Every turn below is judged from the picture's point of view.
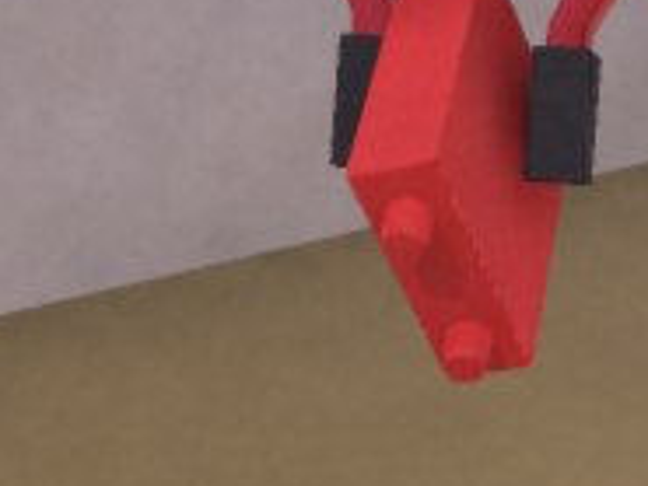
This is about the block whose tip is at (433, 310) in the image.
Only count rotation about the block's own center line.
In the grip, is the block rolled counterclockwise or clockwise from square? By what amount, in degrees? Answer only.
19 degrees counterclockwise
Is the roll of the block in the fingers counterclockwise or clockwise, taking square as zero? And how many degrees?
19 degrees counterclockwise
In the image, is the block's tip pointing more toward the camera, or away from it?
Toward
